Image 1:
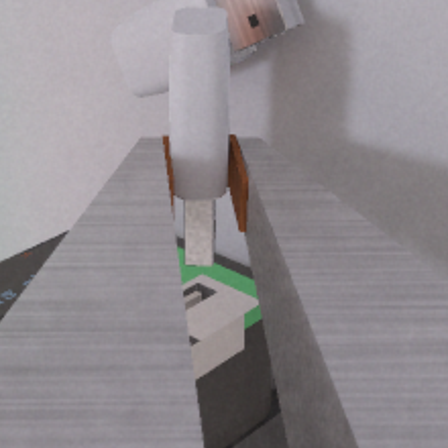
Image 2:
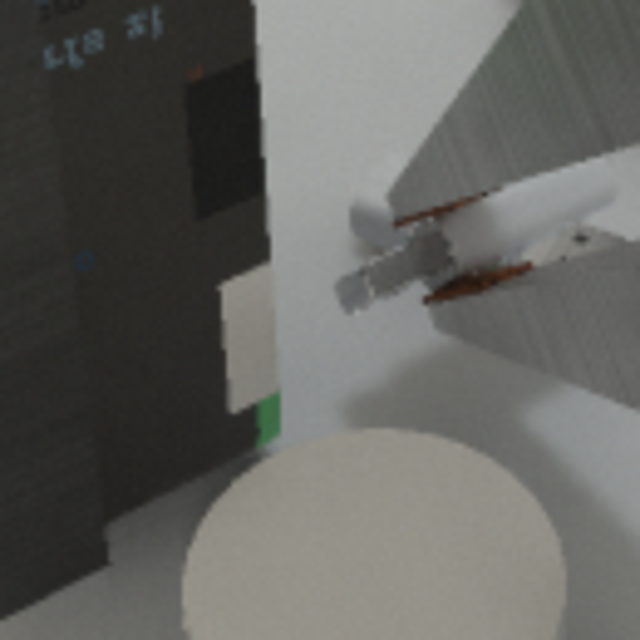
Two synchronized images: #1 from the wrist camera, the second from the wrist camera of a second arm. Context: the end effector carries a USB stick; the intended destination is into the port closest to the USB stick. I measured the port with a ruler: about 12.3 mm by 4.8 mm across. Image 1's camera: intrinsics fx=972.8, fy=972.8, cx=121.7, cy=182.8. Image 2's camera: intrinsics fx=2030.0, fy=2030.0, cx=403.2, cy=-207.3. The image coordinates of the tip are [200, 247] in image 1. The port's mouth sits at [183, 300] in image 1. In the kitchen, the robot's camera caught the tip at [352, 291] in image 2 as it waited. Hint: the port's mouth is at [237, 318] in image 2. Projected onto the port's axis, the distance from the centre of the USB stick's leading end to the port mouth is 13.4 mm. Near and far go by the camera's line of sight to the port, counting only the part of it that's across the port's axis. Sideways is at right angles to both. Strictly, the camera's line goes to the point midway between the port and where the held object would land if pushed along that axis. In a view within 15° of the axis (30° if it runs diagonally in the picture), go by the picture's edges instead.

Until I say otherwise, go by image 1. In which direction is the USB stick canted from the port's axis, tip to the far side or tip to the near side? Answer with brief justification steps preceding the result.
Tip at [200, 247]
30 mm back along its center line: [199, 69]
If it were straight, that would be at [197, 68]
The difference has a component of 1.7 px to the near side
At about 2.13 px/mm, that's 1.7 / 2.13 = 0.8 mm
Its tail end leans asin(0.8 / 30) = 2° that way, so its tip points to the far side
Final answer: Far side
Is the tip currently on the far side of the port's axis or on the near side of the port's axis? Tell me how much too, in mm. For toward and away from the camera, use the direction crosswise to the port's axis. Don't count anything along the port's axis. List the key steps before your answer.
Image 1: tip at [200, 247], port at [183, 300]
Image 2: tip at [352, 291], port at [237, 318]
Let g be the gap along the axis, d the offset away from image 1's camera, and s the offset to the right in image 1
s ≈ 3.0 mm
In image 1 it looks 8.5 mm out along the axis: 0.85 g + 0.52 d - 0.01 s = 8.5
In image 2 it looks 14.5 mm out along the axis: 0.95 g - 0.32 d = 14.5
Solving: g = 13.4 mm, d = -5.5 mm
Final answer: 5.5 mm to the near side
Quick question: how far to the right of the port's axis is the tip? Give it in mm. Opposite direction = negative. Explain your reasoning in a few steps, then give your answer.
Tip at [200, 247], port at [183, 300]
Gap along the axis ≈ 13.4 mm
Pushed straight in, it lands at [202, 318]
Its miss has a component of 17.8 px right
Scale that way ≈ 5.94 px/mm
Offset = 17.8 / 5.94 = 3.0 mm
Final answer: 3.0
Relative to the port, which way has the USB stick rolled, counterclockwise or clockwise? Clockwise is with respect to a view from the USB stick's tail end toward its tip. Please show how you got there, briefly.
Across its tip, its midline runs from [186, 246] to [214, 247]
Matched to the port, that would run from [190, 242] to [211, 252]
So it's rolled about 40° counterclockwise
Final answer: Counterclockwise
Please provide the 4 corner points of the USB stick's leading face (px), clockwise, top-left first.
[188, 228], [216, 229], [213, 267], [184, 266]
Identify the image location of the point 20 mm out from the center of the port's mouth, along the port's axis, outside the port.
[181, 195]
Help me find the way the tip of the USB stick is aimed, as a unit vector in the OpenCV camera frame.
[0.04, 0.90, 0.44]
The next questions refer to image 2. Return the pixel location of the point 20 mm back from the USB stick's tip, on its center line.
[483, 231]
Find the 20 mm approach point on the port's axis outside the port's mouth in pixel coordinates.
[370, 256]
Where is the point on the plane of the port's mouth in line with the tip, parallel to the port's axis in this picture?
[260, 335]
